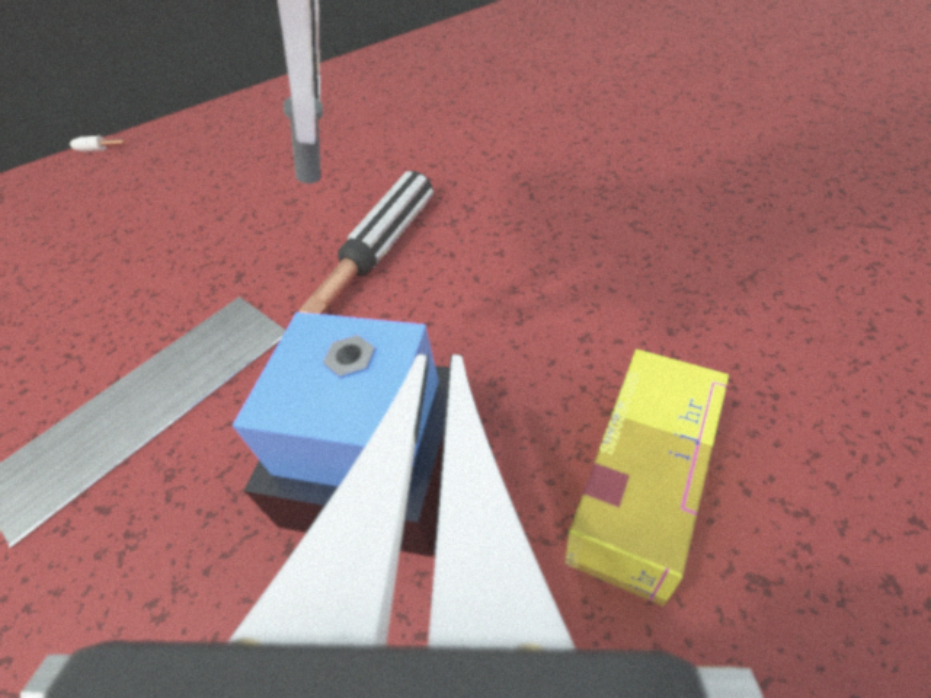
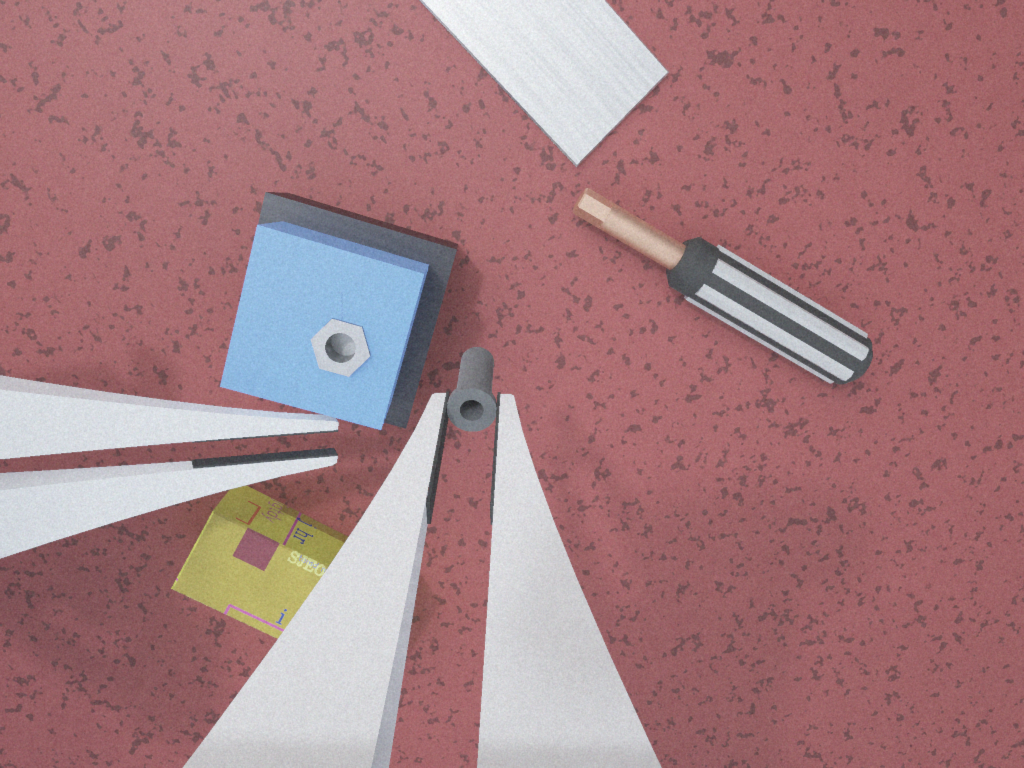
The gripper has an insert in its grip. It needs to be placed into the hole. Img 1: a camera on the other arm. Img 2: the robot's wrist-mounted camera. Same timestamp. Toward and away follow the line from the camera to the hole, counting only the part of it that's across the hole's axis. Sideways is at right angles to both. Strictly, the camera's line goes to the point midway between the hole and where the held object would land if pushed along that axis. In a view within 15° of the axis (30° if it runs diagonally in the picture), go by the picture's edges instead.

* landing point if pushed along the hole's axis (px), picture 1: [344, 275]
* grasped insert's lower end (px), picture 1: [308, 175]
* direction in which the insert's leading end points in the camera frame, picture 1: [-0.16, 0.60, 0.79]
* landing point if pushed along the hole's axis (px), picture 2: [475, 332]
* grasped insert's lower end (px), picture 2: [477, 361]
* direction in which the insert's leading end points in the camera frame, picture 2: [0.02, -0.47, 0.88]
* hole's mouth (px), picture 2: [340, 348]

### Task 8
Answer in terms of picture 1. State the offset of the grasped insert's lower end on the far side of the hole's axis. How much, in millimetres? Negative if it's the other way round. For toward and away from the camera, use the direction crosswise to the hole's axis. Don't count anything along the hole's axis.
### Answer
36

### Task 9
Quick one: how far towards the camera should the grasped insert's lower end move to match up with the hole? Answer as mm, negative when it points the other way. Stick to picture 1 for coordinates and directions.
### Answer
36

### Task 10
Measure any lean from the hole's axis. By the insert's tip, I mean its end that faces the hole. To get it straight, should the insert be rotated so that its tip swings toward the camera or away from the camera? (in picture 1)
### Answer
Toward the camera
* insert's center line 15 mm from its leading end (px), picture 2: [473, 394]
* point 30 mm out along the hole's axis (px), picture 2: [320, 371]
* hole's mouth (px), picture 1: [348, 354]
